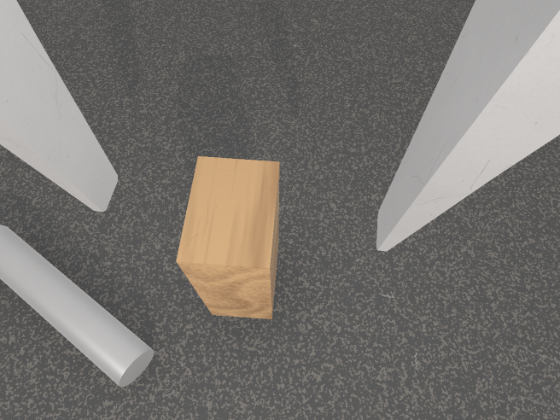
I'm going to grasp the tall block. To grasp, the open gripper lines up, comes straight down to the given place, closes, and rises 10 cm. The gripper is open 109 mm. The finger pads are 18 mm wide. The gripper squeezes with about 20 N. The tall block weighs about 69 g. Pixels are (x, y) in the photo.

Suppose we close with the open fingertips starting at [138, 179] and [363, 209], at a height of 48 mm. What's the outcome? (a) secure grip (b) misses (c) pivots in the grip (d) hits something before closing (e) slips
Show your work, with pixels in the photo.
Way in: clear.
The fingers overlap it by 33 mm from their tips.
Width at the pads: 32 mm
Once gripped, the pads press on it head-on.
Weight: about 69 g
Center of mass: [240, 250], 21 mm horizontally from the middle of where it's gripped
The pads can hold that.
Answer: a
